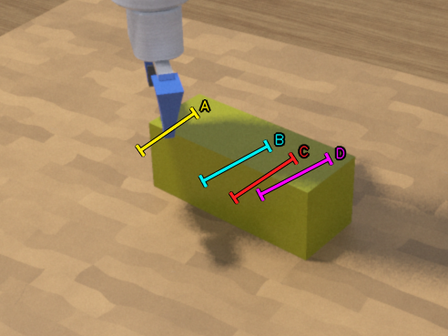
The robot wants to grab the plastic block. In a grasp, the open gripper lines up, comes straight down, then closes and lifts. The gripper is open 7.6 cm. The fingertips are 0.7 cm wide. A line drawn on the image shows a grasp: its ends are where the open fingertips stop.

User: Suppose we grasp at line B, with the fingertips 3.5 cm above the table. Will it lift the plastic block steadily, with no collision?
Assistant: Yes
